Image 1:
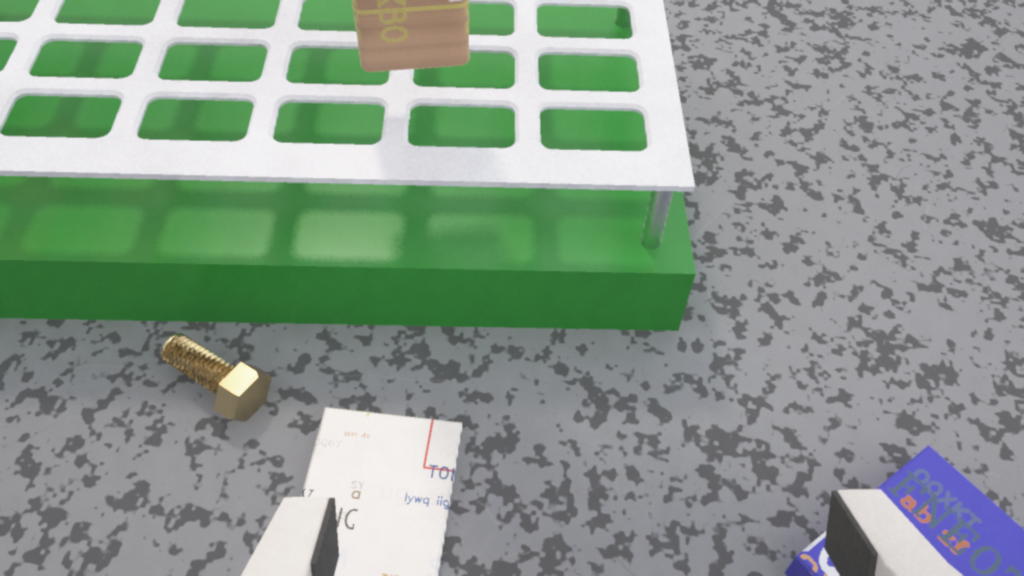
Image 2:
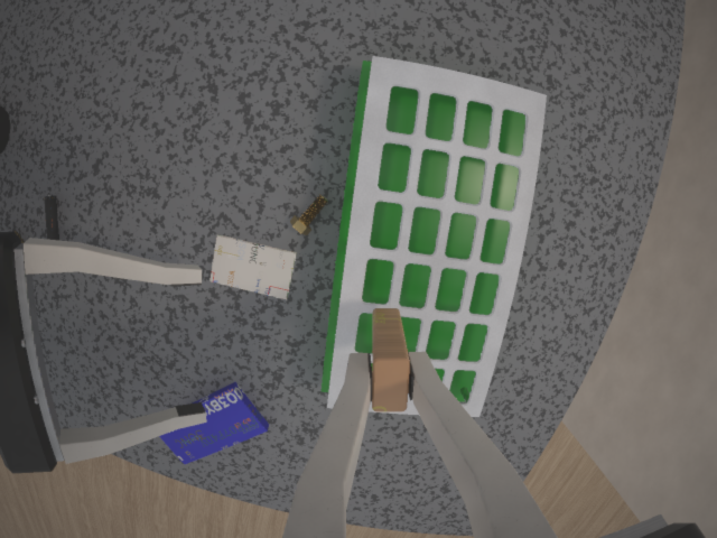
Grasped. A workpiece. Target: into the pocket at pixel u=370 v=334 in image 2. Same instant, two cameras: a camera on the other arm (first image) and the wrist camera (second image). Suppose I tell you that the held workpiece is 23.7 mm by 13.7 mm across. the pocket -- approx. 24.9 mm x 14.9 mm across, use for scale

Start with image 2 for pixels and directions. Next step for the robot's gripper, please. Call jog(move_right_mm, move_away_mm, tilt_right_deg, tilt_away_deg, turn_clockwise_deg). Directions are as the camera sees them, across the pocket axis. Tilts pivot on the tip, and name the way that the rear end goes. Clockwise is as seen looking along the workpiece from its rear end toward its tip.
jog(-8.9, 8.2, 4, 2, 8)
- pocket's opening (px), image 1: x=461, y=122
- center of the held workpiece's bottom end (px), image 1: x=414, y=50
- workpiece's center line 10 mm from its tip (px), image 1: x=411, y=14
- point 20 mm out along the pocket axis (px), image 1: x=461, y=52
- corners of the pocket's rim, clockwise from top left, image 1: x=410, y=100, x=515, y=102, x=515, y=146, x=406, y=143
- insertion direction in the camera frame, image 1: [-0.04, 0.62, 0.79]
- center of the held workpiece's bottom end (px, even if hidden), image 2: x=385, y=329
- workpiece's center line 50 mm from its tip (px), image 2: x=389, y=376
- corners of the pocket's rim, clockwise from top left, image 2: x=359, y=312, x=386, y=315, x=379, y=355, x=354, y=353
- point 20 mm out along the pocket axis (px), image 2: x=372, y=350
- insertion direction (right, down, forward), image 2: [-0.04, -0.24, 0.97]
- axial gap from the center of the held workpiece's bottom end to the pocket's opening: 16.0 mm
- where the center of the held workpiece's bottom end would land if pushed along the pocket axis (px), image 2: x=382, y=318
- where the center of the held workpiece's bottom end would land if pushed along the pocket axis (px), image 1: x=417, y=105
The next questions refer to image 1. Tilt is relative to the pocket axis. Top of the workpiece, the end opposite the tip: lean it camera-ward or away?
Away
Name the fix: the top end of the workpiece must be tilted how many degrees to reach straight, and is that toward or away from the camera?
4 degrees away from the camera
